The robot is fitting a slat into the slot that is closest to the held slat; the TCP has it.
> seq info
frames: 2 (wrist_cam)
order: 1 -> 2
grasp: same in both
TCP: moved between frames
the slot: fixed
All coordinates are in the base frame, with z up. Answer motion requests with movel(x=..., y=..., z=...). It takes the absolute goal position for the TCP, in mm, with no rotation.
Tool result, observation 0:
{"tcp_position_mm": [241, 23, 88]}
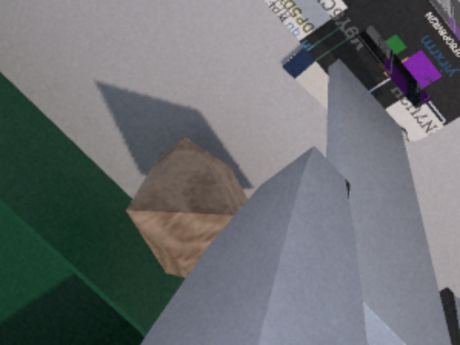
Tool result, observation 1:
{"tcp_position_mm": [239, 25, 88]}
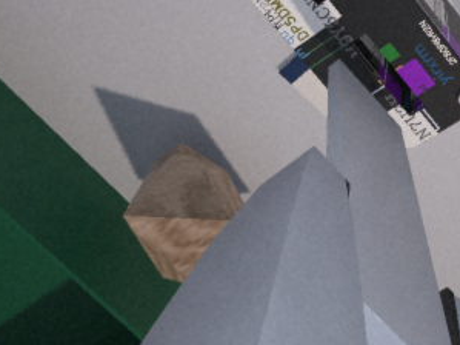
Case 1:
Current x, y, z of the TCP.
[239, 25, 88]
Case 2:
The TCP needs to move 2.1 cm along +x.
movel(x=260, y=25, z=88)
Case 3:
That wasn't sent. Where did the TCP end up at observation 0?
[241, 23, 88]
